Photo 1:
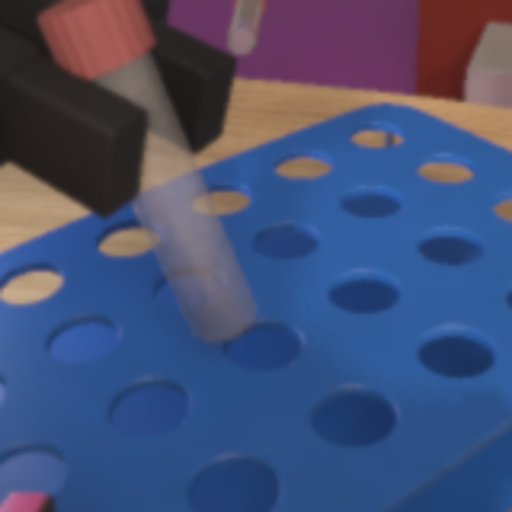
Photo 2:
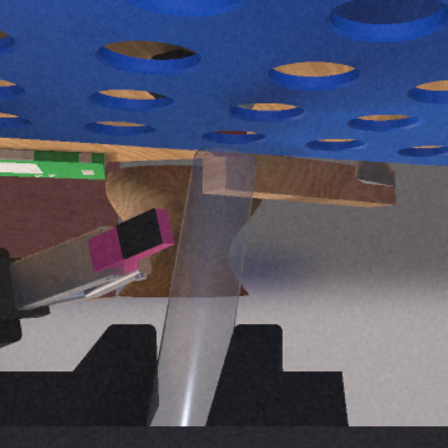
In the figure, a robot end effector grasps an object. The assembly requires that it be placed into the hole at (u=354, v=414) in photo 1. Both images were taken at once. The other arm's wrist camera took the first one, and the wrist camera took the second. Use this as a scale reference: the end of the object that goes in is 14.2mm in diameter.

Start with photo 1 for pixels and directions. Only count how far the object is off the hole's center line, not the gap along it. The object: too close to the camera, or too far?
Too far

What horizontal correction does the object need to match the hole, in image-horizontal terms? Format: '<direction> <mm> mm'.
right 25 mm

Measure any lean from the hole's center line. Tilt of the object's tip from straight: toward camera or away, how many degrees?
Toward, 4°

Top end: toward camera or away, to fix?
toward

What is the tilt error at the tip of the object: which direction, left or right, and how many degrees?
Right, 16°

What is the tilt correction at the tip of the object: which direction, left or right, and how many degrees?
Left, 16°
